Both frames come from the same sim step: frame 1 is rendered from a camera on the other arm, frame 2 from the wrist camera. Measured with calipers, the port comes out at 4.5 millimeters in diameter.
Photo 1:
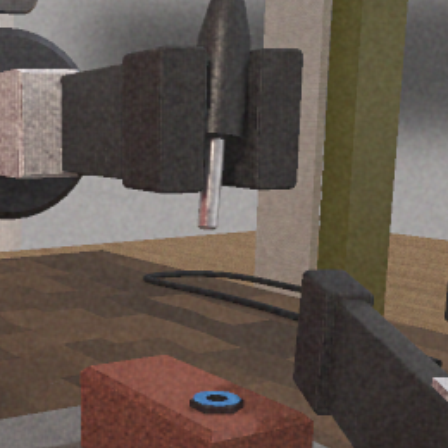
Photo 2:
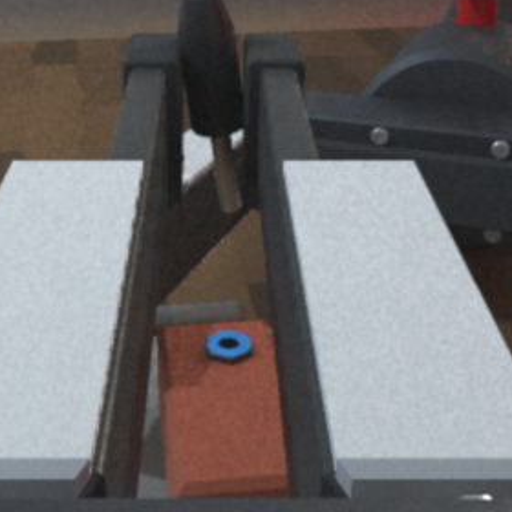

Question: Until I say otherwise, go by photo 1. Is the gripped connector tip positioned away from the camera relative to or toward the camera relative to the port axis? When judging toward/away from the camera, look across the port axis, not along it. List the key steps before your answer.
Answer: Photo 1: leading end at [207, 229], port at [216, 398]
Photo 2: leading end at [230, 208], port at [228, 343]
Let g be the gap along the axis, d the offset away from photo 1's camera, and s the offset to the right in photo 1
s ≈ -2.9 mm
In photo 1 it looks 33.0 mm out along the axis: 0.95 g + 0.31 d = 33.0
In photo 2 it looks 24.9 mm out along the axis: 0.84 g - 0.48 d + 0.26 s = 24.9
Solving: g = 33.2 mm, d = 4.7 mm
Final answer: away
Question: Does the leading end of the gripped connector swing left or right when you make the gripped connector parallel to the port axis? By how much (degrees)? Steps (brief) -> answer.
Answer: Leading end at [207, 229]
30 mm back along its center line: [220, 74]
If it were straight, that would be at [211, 70]
The difference has a component of 9.7 px right
At about 5.31 px/mm, that's 9.7 / 5.31 = 1.8 mm
Its upper end leans asin(1.8 / 30) = 3° that way, so its leading end points left
Final answer: right, 3 degrees
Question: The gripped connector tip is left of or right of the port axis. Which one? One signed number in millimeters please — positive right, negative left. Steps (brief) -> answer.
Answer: Leading end at [207, 229], port at [216, 398]
Gap along the axis ≈ 33.2 mm
Pushed straight in, it lands at [202, 390]
Its miss has a component of 14.3 px left
Scale that way ≈ 4.99 px/mm
Offset = 14.3 / 4.99 = 2.9 mm
Final answer: -2.9
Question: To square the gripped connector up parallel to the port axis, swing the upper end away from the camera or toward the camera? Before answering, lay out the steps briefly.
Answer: If it were straight, the gripped connector would be seen about 83° from end-on
It's seen about 92° from end-on
Its upper end leans 92 - 83 = 9° away from the camera, so its leading end points toward the camera
Final answer: toward
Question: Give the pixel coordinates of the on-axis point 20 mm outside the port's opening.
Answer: [219, 300]
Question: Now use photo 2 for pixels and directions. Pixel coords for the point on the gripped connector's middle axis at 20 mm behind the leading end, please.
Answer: [217, 115]
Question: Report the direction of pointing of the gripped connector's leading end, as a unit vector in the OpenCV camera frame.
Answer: [0.13, 0.90, 0.42]
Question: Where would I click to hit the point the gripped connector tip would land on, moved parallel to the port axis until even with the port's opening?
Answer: [230, 358]
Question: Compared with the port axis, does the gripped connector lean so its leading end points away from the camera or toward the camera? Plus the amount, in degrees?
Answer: away, 6 degrees
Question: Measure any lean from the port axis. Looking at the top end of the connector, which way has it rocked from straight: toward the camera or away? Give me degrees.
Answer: Toward the camera, 6°
